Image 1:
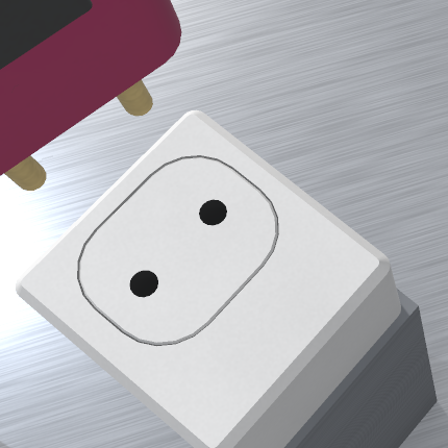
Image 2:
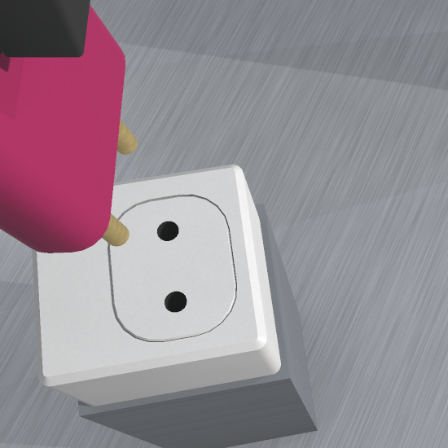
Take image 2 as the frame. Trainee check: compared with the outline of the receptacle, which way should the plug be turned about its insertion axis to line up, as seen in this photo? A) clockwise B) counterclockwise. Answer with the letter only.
B

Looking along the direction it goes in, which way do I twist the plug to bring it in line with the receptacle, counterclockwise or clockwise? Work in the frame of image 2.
Twist it 10° counterclockwise.

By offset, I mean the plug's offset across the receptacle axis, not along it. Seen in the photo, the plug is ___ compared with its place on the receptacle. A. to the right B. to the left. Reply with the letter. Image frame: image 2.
A

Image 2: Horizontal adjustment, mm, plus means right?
-2 mm

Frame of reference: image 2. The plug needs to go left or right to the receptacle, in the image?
Left

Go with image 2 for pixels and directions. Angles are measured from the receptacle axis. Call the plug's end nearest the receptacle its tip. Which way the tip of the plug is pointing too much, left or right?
It points too much to the right.
